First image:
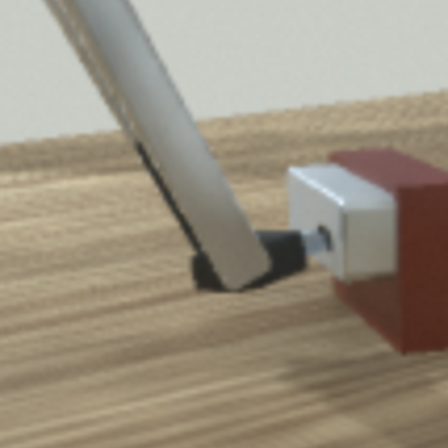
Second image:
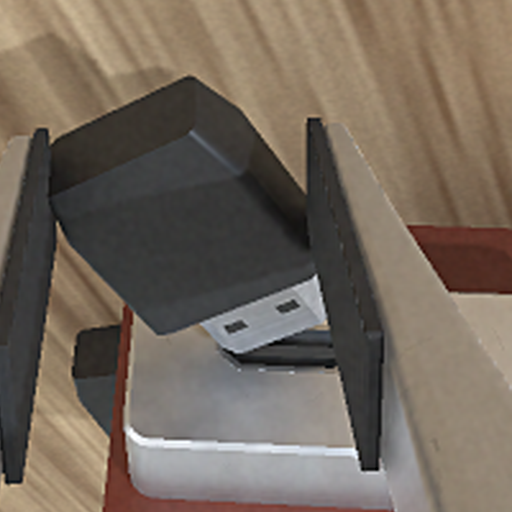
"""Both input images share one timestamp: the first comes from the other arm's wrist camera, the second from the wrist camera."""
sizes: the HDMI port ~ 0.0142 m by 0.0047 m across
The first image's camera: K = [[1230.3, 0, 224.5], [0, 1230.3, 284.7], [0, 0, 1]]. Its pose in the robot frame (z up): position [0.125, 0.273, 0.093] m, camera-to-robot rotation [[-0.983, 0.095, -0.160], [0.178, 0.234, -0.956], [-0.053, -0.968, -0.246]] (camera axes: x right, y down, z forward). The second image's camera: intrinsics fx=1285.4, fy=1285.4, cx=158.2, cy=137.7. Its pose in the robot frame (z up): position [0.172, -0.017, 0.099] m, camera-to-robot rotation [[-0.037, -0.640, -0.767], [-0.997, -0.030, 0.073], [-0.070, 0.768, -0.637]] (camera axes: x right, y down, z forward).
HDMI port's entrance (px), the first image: [324, 237]
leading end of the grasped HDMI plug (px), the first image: [305, 239]
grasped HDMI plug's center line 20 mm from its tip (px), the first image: [247, 262]
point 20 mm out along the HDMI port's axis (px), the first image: [246, 244]
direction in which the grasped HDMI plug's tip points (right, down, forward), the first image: [0.74, -0.30, 0.60]
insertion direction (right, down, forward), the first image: [0.98, -0.09, 0.16]
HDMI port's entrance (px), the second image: [287, 347]
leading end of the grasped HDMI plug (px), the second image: [280, 323]
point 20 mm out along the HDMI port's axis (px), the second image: [295, 240]
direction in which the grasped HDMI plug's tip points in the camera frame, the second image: [0.54, 0.64, 0.55]
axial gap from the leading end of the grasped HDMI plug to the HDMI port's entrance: 5.1 mm
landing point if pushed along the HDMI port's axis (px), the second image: [278, 348]
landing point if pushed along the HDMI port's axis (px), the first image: [325, 237]

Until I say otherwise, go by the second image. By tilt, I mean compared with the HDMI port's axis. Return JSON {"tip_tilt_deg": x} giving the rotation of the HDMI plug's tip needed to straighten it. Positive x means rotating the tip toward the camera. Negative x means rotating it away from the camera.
{"tip_tilt_deg": -5}

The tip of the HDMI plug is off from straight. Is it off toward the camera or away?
toward

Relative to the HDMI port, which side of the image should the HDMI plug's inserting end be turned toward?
Left

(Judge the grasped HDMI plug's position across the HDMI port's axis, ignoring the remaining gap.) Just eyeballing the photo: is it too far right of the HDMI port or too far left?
It's too far left.

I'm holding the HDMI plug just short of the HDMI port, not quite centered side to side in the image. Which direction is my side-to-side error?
Leftward.

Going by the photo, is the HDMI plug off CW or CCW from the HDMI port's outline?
It's off 5° CCW.

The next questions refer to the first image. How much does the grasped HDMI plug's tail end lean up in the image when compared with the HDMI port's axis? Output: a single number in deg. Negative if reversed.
-12
